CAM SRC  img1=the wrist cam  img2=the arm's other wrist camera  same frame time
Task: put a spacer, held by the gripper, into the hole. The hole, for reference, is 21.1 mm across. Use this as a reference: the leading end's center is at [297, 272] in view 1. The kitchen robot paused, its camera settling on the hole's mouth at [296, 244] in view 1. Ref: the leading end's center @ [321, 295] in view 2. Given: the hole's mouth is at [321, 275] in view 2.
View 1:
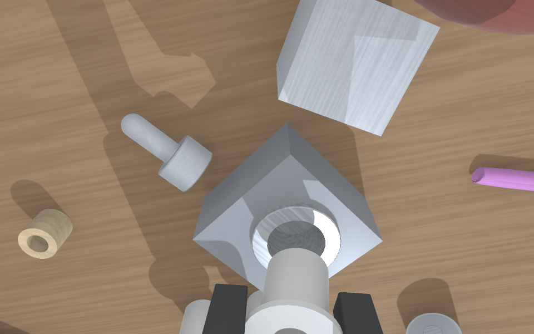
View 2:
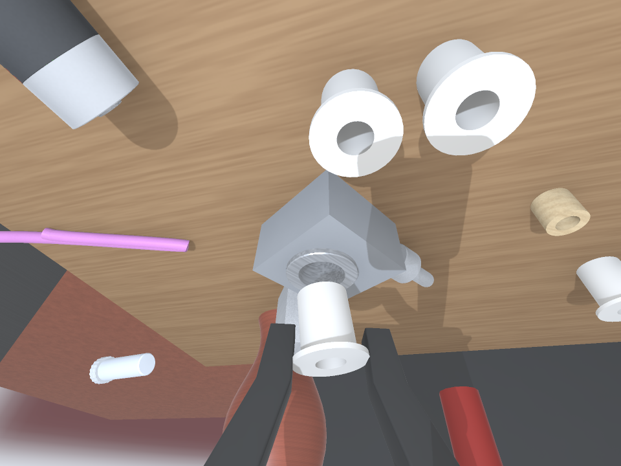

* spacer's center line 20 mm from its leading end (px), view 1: [293, 320]
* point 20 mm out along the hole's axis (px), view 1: [299, 285]
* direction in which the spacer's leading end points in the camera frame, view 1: [0.13, -0.45, 0.88]
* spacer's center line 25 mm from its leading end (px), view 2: [329, 356]
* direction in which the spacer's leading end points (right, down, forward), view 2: [-0.09, -0.73, 0.68]
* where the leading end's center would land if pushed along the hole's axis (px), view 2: [321, 272]
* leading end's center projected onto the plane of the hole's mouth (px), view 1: [295, 250]
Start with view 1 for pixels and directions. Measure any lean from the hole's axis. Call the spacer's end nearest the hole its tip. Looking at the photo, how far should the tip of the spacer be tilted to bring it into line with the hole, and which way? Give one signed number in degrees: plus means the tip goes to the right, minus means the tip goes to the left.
-7°
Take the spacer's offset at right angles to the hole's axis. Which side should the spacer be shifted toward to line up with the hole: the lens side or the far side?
the lens side
